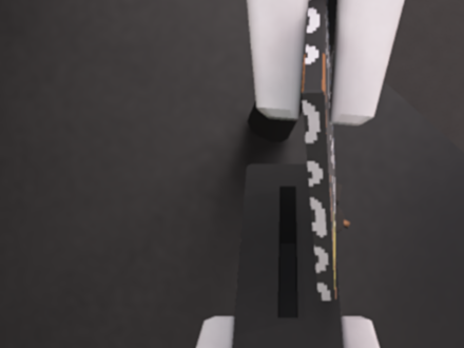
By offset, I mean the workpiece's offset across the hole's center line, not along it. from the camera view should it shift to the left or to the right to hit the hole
to the left
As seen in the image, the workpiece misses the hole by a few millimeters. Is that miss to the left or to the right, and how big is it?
To the right, 5 mm
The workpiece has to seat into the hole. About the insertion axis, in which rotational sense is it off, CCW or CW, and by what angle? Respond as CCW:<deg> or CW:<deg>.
CW:3
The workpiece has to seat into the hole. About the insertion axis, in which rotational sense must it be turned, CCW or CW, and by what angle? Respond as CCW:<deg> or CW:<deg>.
CCW:3
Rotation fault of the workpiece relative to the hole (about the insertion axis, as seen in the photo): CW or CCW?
CW
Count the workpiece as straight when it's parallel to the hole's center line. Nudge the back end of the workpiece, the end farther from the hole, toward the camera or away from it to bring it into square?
Away from it
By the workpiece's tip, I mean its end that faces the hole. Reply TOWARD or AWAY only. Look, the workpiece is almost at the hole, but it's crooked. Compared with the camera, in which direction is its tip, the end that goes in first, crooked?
AWAY
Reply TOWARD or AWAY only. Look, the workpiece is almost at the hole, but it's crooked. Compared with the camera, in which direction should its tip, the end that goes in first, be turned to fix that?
TOWARD
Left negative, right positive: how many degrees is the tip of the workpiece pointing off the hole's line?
4°
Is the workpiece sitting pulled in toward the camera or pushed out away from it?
Pushed out away from the camera, 1 mm.
